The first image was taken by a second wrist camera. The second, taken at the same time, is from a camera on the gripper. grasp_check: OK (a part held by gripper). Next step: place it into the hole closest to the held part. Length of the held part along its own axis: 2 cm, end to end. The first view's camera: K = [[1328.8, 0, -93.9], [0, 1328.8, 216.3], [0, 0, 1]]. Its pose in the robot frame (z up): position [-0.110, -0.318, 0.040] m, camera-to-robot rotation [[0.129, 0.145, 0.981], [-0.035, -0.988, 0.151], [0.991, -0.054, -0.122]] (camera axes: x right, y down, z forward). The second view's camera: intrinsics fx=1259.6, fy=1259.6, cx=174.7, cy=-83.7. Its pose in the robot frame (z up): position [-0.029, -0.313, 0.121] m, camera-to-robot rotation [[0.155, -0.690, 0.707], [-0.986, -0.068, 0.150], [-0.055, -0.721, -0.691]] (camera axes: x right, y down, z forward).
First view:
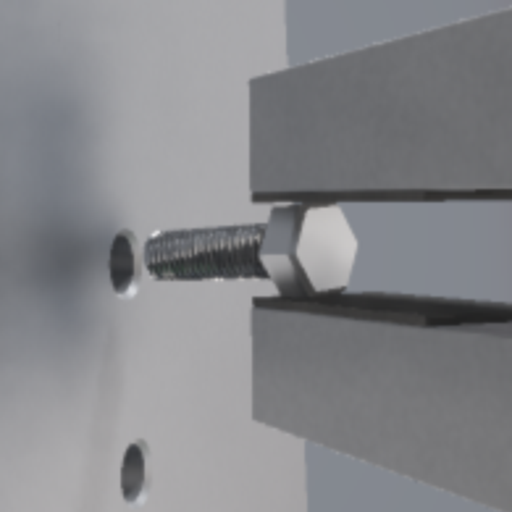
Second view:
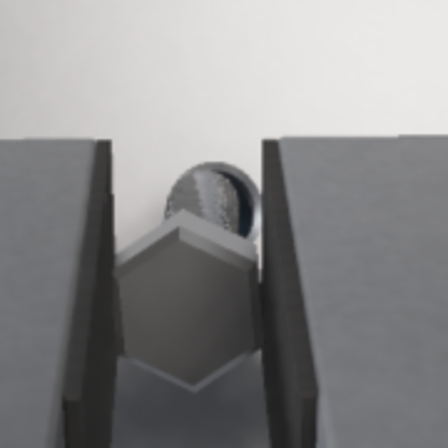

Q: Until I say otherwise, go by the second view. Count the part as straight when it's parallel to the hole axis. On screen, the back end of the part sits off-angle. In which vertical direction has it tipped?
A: Down

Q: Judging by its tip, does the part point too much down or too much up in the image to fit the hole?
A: up

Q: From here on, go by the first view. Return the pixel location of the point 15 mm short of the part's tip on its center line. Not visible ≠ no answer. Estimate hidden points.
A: (283,250)

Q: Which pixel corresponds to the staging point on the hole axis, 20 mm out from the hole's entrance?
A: (331,265)

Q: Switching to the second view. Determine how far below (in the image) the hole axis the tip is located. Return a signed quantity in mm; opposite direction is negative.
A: 0

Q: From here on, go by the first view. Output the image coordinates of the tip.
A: (160,256)

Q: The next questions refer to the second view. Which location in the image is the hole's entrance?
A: (214,211)

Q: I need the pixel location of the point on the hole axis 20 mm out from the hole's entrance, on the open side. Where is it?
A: (217,185)

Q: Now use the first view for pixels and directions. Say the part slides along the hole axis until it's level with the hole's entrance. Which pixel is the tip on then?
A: (126,256)

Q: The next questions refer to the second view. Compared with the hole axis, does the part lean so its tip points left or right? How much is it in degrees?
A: right, 3°

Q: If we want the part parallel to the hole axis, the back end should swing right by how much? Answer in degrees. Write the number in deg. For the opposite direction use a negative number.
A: 3

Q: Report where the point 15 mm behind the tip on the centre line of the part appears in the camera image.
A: (191,281)

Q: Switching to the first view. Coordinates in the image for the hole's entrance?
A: (126,264)

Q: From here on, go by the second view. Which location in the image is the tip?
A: (203,204)

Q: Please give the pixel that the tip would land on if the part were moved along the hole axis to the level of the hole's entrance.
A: (203,208)

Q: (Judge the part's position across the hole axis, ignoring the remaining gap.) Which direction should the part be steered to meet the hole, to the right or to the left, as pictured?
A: It should be steered to the right.

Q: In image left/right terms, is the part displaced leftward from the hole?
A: Yes

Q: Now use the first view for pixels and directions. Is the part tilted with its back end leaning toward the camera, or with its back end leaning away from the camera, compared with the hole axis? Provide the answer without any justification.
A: toward

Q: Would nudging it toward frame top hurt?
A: Yes
